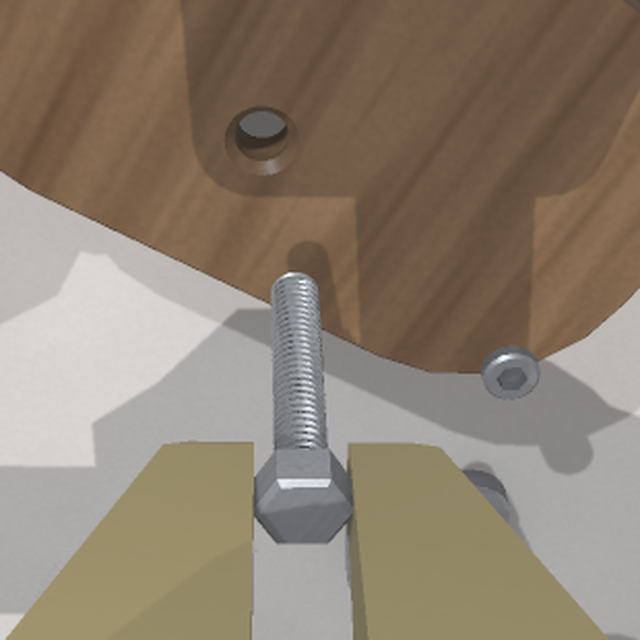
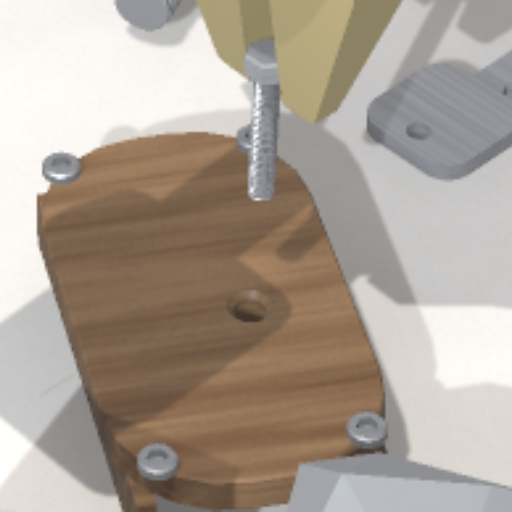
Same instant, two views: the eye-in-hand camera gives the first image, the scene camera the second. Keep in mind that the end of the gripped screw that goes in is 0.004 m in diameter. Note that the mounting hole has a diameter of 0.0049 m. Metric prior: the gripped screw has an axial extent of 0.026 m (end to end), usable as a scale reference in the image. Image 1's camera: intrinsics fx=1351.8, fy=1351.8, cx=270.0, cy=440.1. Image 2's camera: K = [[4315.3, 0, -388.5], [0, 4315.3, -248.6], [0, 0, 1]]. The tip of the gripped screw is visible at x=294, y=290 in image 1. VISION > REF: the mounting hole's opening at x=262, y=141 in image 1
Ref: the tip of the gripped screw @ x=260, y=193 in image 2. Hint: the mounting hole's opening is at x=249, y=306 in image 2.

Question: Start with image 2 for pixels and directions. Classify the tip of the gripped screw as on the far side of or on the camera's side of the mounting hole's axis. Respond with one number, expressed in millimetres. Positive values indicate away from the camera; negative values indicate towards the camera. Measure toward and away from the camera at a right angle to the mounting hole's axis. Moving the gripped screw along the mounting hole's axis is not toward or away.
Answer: 5.1
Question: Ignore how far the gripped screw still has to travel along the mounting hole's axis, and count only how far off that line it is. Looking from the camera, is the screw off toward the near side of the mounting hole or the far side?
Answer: Far side
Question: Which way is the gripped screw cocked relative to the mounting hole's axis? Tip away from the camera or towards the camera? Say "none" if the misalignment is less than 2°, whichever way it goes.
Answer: towards
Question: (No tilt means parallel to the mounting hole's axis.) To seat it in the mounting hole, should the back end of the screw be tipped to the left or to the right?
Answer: left
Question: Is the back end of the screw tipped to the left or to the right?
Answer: right
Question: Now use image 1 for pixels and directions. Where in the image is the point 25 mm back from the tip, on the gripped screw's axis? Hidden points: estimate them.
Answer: x=303, y=504
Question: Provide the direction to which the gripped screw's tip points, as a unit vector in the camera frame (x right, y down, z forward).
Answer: [-0.01, -0.67, 0.74]
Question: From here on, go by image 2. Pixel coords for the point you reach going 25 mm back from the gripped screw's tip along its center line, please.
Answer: x=268, y=58
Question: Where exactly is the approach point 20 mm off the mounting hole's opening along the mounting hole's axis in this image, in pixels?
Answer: x=251, y=205
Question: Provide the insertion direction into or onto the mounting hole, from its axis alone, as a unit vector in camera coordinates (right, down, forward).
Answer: [0.07, 0.80, 0.59]
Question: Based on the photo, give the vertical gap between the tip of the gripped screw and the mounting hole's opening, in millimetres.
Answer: 17.9 mm
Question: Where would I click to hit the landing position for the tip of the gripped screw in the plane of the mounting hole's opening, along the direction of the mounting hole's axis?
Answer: x=258, y=282
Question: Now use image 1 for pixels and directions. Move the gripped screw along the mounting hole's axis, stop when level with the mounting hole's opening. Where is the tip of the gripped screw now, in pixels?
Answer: x=292, y=185
